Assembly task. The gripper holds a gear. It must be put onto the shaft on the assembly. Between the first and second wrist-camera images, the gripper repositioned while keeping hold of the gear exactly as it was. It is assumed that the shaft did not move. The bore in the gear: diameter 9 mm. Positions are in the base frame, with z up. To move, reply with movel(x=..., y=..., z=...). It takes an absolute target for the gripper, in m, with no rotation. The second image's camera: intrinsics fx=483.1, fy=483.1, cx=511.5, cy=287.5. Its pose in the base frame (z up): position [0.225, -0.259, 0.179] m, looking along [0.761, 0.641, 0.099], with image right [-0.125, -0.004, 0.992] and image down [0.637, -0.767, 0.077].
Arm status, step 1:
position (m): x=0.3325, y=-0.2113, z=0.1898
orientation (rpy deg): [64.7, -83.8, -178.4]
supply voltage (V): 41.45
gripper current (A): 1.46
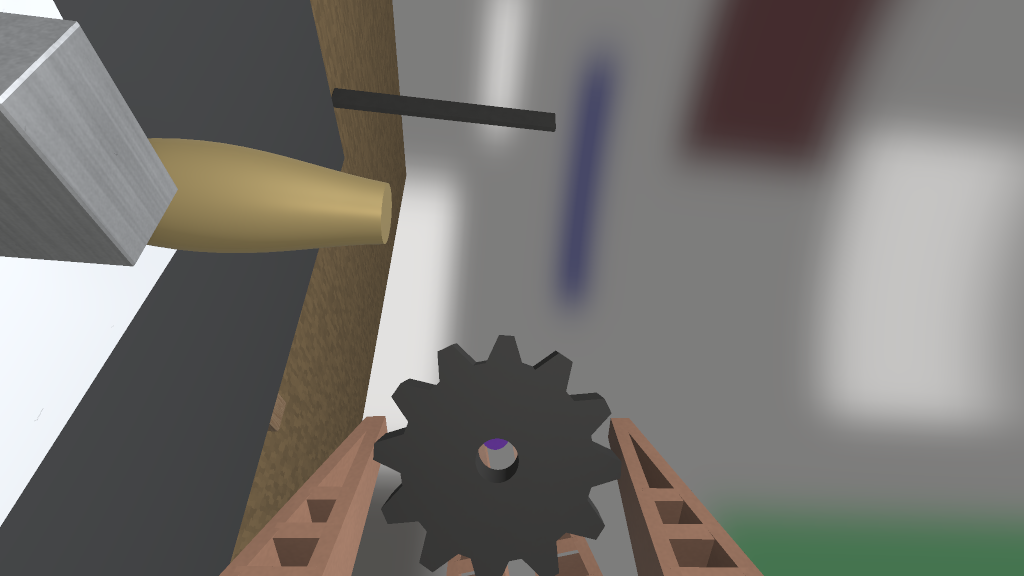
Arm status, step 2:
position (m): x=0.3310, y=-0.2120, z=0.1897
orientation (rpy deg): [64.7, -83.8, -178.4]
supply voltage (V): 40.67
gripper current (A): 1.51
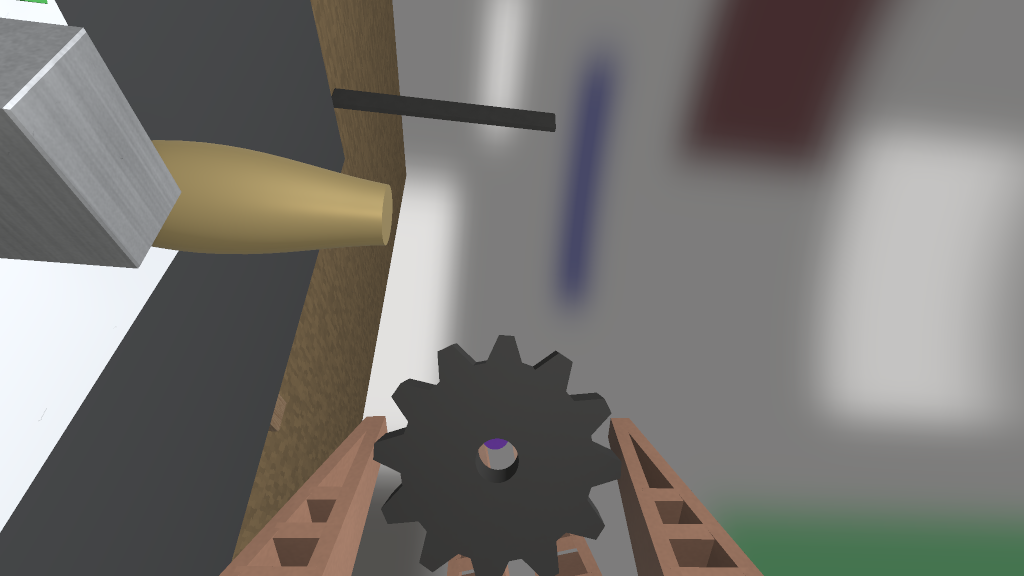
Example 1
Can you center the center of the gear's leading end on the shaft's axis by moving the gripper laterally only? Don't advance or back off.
movel(x=0.3297, y=-0.2098, z=0.1887)

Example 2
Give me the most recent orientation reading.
[64.7, -83.8, -178.4]

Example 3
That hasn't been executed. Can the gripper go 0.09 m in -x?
movel(x=0.2410, y=-0.2120, z=0.1897)

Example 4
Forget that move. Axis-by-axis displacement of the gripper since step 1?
x=-0.0015, y=-0.0007, z=-0.0001
